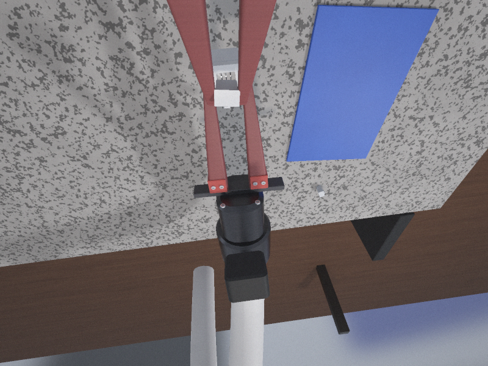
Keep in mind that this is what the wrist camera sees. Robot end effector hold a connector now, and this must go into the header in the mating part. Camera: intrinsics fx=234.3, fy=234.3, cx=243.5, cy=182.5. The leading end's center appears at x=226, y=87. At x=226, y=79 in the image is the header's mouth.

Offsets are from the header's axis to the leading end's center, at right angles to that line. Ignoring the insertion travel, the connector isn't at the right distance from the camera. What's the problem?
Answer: It's too close to the camera.
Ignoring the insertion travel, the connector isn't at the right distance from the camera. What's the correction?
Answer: Move it farther from the camera.
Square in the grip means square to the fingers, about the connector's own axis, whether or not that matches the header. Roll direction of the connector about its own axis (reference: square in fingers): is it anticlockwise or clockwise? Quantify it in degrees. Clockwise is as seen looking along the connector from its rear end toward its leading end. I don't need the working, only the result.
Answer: 3.2 degrees clockwise
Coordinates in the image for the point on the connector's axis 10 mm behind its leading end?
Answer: x=226, y=94
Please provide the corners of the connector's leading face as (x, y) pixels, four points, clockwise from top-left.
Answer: x=215, y=79, x=237, y=80, x=236, y=94, x=216, y=94
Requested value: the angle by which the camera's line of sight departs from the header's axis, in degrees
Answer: 19.7
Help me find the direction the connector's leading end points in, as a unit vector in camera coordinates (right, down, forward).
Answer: [-0.07, -0.69, 0.72]
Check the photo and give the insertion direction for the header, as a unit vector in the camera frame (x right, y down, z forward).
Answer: [-0.07, -0.69, 0.72]
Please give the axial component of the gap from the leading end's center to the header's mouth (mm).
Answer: 21.7
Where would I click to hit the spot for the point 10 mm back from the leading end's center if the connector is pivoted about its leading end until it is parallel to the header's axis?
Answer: x=226, y=94
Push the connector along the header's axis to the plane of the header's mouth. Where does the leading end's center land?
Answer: x=225, y=74
